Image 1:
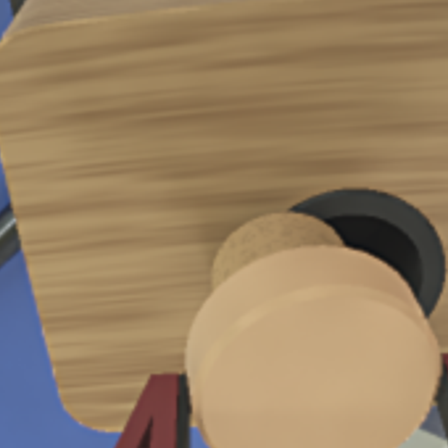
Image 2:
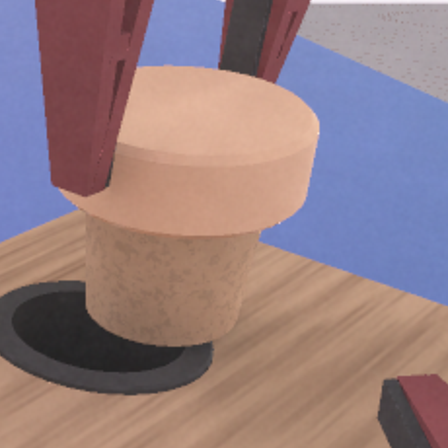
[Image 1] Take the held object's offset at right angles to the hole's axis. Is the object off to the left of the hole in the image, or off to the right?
It's off to the left.
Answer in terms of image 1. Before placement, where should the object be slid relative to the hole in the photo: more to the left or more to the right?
It should be slid more to the right.
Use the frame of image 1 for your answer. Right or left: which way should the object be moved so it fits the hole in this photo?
right
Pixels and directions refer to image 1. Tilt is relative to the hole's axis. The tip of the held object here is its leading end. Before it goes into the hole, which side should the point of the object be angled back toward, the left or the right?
It should be angled back toward the right.
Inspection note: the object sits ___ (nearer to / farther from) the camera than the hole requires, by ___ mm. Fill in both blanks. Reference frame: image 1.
Nearer to, 4.7 mm
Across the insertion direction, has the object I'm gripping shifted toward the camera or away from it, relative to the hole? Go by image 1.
It has shifted toward the camera.
